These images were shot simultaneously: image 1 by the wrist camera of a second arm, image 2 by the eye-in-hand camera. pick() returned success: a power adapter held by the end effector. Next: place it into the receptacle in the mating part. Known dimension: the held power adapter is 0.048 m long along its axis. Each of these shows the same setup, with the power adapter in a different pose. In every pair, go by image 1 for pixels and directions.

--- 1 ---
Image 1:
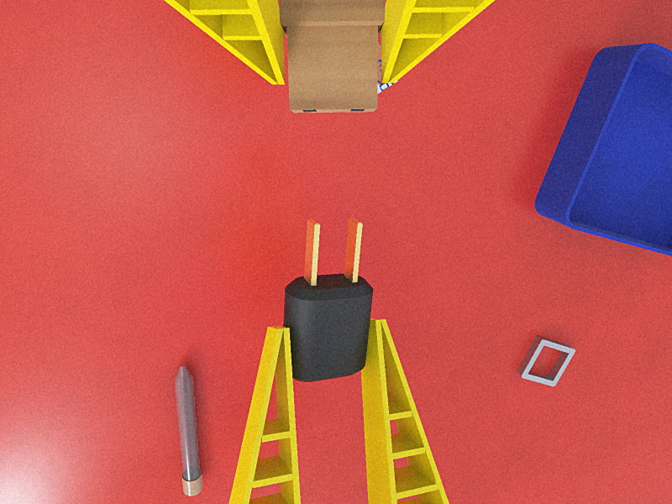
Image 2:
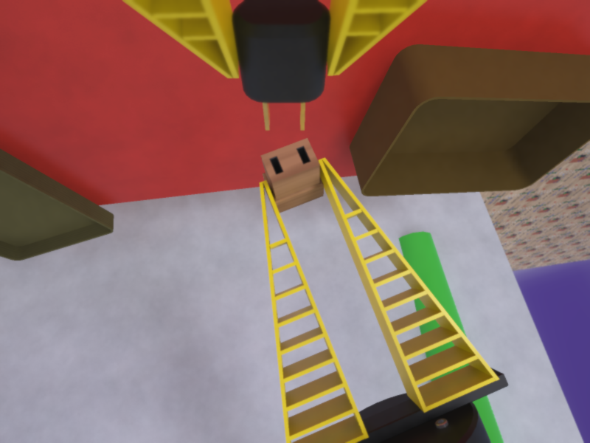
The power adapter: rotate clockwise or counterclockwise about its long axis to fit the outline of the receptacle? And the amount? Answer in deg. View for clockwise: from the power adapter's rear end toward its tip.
22° counterclockwise
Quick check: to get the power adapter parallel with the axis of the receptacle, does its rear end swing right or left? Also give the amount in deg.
5° right
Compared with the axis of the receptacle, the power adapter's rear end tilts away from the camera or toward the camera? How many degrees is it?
4° away
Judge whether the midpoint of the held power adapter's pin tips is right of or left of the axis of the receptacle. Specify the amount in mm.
0.0 mm
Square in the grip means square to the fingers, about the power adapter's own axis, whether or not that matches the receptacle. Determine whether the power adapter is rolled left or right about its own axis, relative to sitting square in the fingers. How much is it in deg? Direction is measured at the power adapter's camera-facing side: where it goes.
2° right
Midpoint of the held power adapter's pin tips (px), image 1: (335, 220)
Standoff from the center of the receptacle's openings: 29.6 mm

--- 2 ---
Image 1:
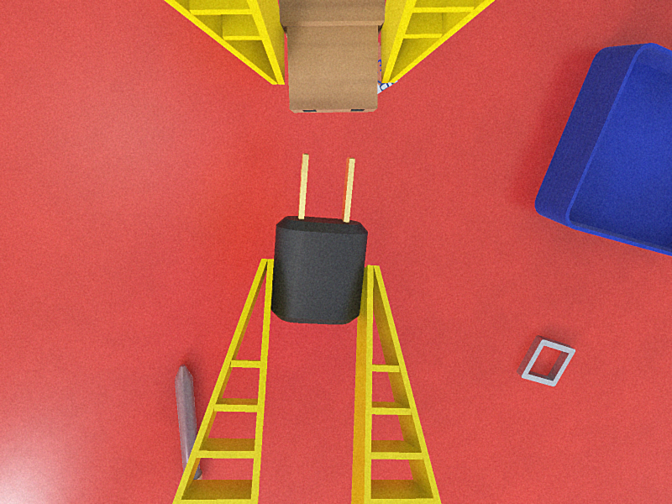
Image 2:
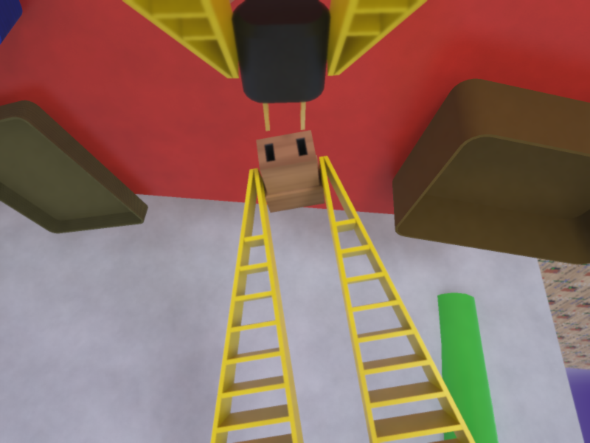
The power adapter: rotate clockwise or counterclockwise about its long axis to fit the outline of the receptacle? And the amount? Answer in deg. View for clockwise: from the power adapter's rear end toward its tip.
6° counterclockwise
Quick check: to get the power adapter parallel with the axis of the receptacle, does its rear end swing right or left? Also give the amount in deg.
6° right
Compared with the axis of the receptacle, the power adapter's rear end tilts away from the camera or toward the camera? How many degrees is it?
1° toward
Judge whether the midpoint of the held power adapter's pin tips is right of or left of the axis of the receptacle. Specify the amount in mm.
1.6 mm left
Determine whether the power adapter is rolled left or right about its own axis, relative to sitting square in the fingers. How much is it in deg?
0°
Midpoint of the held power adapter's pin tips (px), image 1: (328, 155)
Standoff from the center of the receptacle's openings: 11.8 mm

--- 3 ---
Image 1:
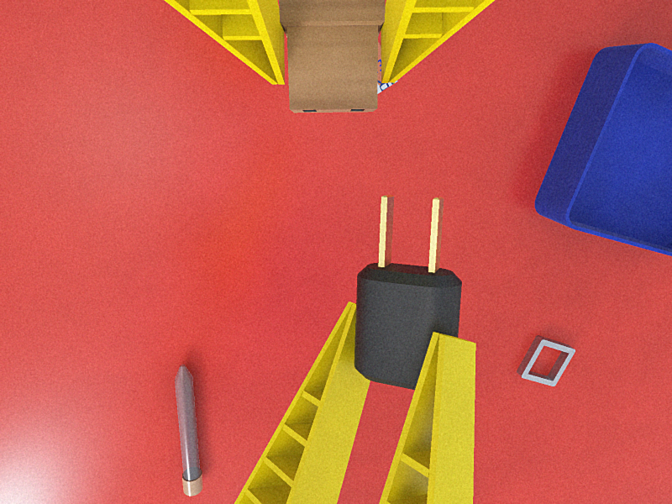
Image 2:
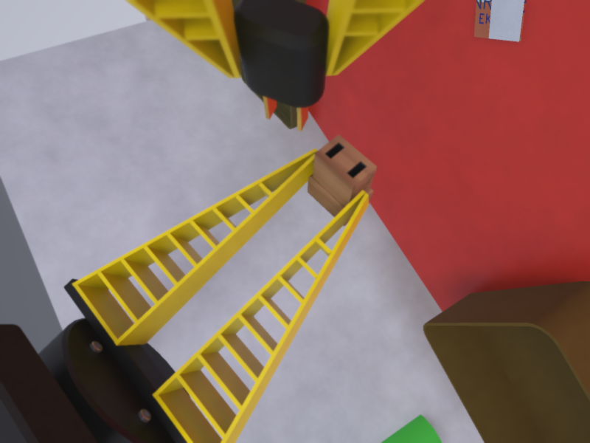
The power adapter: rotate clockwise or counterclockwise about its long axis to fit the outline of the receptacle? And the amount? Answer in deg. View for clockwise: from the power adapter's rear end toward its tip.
23° clockwise
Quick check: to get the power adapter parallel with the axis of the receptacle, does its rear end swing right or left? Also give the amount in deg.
2° right
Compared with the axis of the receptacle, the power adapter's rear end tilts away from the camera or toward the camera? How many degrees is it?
4° toward
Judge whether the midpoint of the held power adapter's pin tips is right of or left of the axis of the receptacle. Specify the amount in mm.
20.4 mm right
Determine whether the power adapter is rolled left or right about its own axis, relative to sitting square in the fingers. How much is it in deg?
26° right
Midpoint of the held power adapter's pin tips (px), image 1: (412, 196)
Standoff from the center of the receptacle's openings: 21.5 mm

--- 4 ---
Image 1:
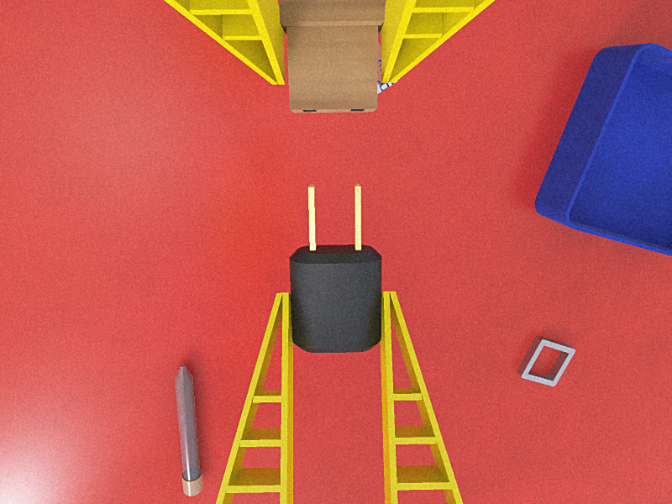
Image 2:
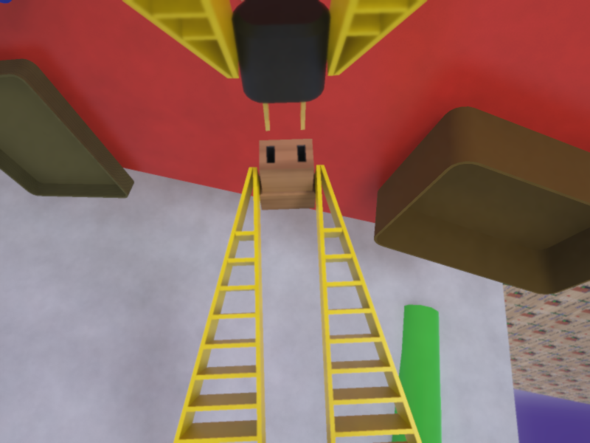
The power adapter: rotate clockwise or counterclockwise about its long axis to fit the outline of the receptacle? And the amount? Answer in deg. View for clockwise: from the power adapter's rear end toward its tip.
0°
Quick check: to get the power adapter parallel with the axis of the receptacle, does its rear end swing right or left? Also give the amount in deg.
0°
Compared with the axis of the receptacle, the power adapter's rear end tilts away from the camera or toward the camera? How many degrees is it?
0°
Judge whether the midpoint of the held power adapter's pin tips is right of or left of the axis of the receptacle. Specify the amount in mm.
0.0 mm
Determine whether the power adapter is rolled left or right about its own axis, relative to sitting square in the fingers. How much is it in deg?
0°
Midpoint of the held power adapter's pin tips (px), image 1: (334, 184)
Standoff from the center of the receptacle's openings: 19.6 mm

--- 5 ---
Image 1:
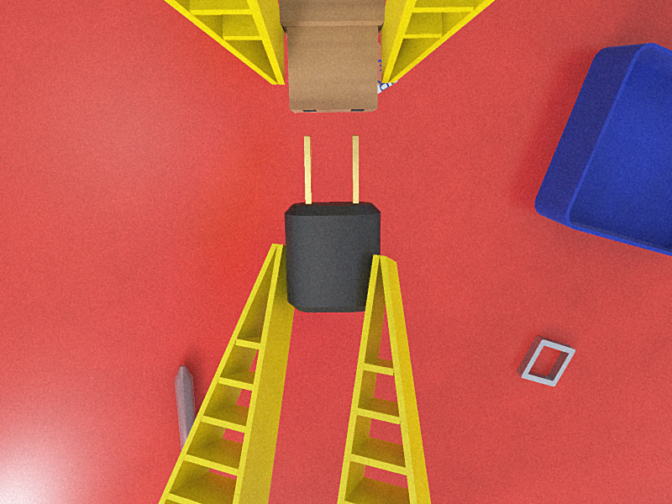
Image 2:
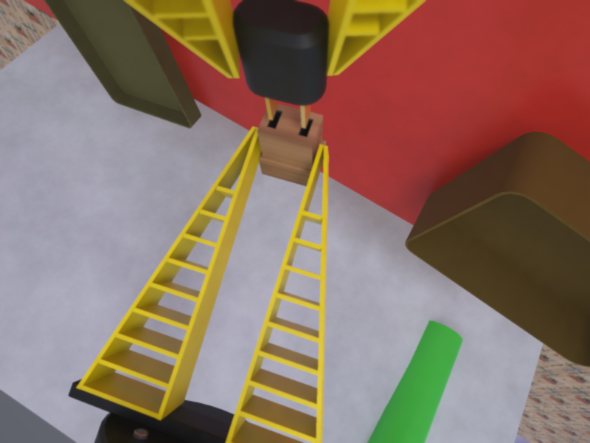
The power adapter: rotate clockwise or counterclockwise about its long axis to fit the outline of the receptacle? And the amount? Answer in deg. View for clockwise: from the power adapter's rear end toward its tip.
1° clockwise
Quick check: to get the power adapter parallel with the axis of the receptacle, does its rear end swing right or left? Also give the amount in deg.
0°
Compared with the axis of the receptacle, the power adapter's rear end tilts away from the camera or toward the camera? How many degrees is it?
2° toward
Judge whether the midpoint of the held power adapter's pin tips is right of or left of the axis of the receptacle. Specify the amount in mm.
0.7 mm left
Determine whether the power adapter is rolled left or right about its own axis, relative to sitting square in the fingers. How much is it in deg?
20° right
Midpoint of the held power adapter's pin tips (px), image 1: (331, 135)
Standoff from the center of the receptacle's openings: 6.4 mm

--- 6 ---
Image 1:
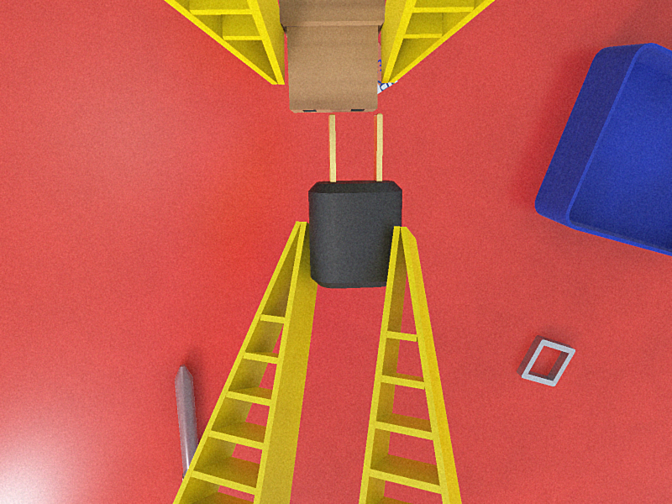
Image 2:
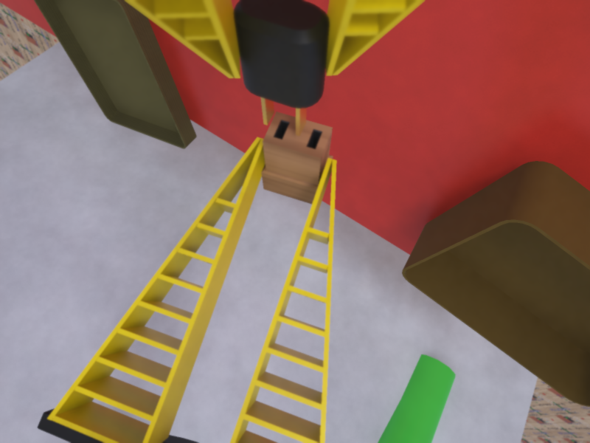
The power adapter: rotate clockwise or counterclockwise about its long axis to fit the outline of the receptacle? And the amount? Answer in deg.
3° counterclockwise
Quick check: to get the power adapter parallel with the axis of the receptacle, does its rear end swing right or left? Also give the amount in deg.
0°
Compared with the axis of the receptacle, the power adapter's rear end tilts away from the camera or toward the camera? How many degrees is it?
0°
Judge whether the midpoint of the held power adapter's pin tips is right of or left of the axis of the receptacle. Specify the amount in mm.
5.8 mm right
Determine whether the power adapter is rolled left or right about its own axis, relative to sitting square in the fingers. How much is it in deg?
25° right
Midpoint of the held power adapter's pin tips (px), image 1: (355, 114)
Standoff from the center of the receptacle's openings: 0.9 mm
